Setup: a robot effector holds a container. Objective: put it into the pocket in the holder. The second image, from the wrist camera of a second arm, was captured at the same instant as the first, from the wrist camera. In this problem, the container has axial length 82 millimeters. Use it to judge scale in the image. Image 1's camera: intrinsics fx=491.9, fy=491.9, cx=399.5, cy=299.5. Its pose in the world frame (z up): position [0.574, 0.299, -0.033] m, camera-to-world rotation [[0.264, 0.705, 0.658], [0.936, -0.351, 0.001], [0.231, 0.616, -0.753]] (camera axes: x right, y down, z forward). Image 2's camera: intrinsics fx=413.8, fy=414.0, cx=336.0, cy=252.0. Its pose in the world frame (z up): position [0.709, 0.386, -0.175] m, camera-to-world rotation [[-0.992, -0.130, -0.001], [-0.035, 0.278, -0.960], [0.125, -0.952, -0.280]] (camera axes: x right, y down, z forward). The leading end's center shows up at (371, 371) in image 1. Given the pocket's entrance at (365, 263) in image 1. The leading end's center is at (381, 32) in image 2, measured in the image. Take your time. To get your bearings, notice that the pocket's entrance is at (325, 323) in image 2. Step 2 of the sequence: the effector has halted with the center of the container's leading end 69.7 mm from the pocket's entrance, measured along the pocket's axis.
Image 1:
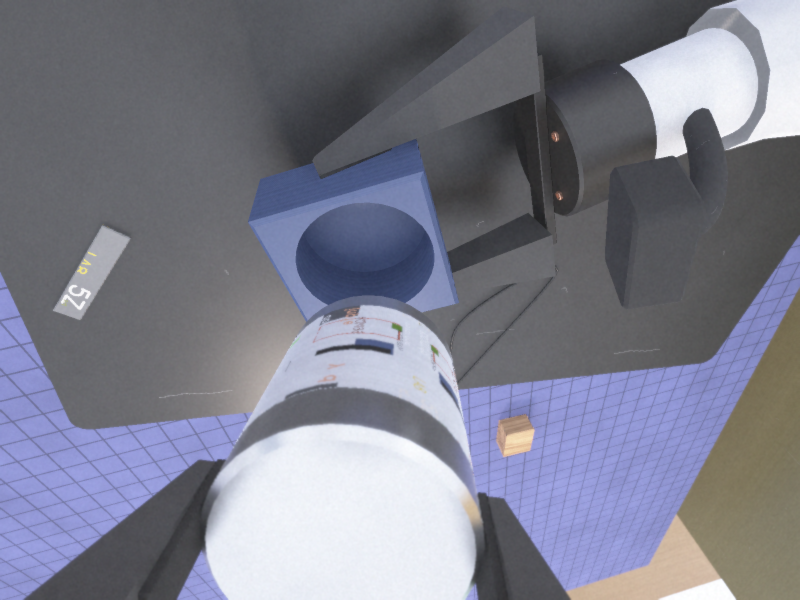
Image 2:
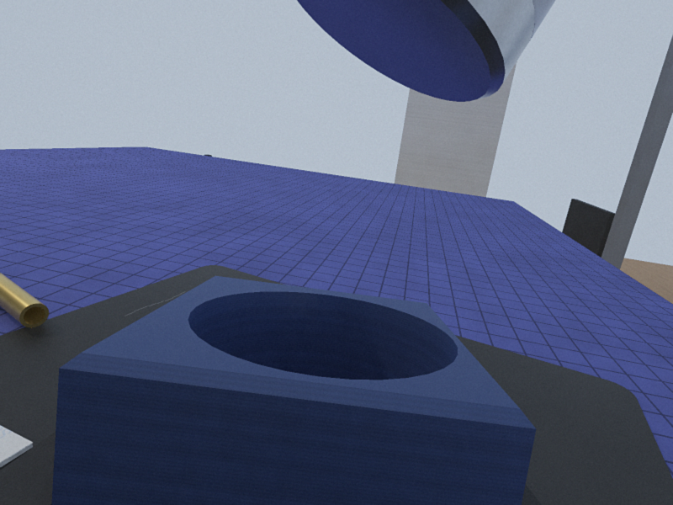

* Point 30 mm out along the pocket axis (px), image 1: (367, 306)
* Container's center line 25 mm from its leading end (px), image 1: (365, 407)
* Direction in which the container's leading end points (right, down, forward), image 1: [0.02, -0.32, 0.95]
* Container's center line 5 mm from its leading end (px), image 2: (393, 12)
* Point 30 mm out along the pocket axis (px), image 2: (340, 204)
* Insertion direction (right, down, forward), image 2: [-0.13, 0.98, 0.11]
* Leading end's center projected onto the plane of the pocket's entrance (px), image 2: (341, 327)
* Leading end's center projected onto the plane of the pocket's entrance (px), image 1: (367, 255)

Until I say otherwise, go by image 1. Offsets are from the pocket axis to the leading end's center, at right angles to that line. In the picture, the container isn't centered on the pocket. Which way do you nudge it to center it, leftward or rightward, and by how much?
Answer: Leftward, 0.7 mm

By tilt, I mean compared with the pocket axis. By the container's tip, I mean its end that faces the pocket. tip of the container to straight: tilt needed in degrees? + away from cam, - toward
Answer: -23°

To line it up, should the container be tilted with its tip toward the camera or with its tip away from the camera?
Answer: Tilt it 23° with its tip toward the camera.

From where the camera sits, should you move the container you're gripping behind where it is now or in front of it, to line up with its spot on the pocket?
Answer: Behind
